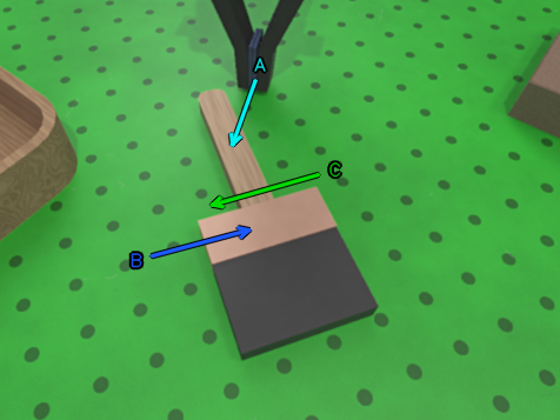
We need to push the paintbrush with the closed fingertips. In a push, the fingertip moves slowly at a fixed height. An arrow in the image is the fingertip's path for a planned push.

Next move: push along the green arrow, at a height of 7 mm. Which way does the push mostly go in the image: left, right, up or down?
left

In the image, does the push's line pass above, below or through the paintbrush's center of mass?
Above it

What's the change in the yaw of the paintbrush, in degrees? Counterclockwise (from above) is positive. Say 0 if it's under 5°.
25
